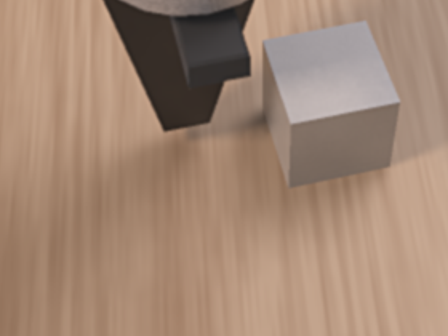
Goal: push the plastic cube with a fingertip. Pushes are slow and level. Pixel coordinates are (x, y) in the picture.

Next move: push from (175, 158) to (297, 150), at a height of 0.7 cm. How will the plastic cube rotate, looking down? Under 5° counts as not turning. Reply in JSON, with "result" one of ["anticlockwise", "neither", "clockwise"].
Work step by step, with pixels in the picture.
In the picture, it goes mostly right.
The center of mass is at (327, 104). Projected to the push's height, it's at (326, 118).
The push's line passes below the center of mass.
Pushing right, below the center of mass, turns it counterclockwise.
Answer: {"result": "anticlockwise"}
